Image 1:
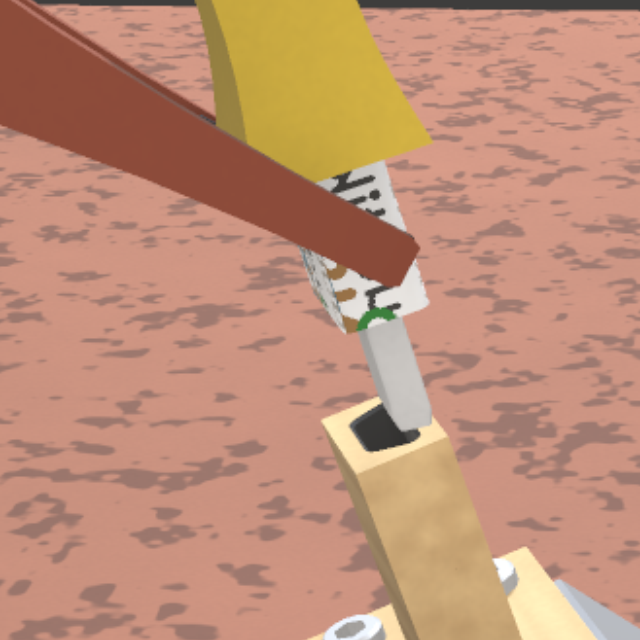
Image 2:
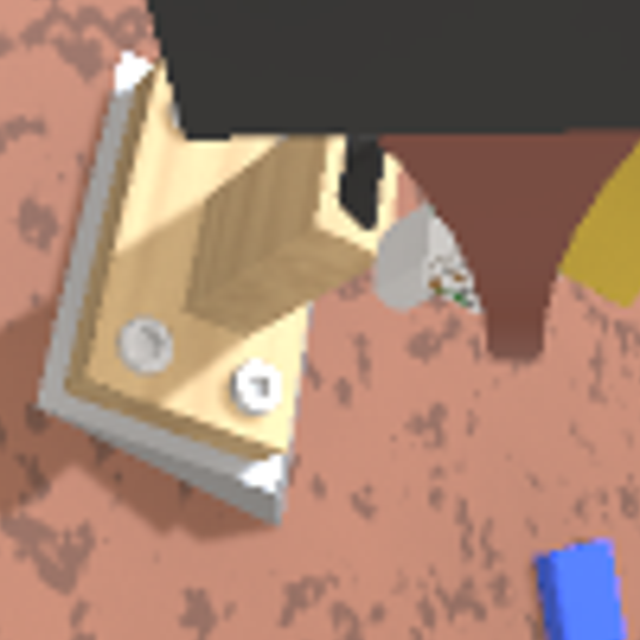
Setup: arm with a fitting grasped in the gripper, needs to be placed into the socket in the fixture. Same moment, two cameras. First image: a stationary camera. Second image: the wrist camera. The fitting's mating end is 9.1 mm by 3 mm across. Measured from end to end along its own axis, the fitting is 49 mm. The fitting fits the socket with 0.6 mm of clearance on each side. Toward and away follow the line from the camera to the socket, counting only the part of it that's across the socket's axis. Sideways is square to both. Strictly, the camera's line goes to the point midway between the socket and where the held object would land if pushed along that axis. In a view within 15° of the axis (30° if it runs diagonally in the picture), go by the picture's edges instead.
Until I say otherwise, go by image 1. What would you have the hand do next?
Swing the fitting's rear end 2° left and 4° to the near side, pivoting on its tip. Shift the fitting 2.3 mm left and 11.3 mm to the far side. Then slide it straight in.
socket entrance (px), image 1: (382, 427)
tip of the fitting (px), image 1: (408, 417)
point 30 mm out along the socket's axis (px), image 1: (262, 106)
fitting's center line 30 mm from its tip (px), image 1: (295, 67)
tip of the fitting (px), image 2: (385, 269)
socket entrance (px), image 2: (361, 177)
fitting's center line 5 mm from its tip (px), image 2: (420, 249)
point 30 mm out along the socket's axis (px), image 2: (569, 42)
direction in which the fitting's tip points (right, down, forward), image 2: [-0.68, 0.40, 0.61]
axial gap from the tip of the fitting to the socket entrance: 4.7 mm
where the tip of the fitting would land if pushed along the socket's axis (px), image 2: (356, 285)
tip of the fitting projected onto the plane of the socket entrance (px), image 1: (427, 466)
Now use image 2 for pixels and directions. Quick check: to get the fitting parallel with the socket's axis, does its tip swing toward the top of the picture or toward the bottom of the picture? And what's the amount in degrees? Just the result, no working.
0°
